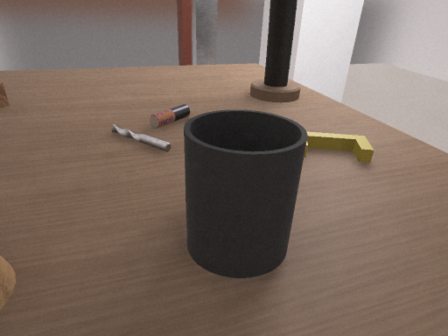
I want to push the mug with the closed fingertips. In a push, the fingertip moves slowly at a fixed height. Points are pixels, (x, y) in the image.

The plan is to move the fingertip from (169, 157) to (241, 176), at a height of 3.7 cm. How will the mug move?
It slides, and turns clockwise by about 25° (seen from above).

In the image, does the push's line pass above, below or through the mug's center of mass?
Above it

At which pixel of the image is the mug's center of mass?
(235, 195)
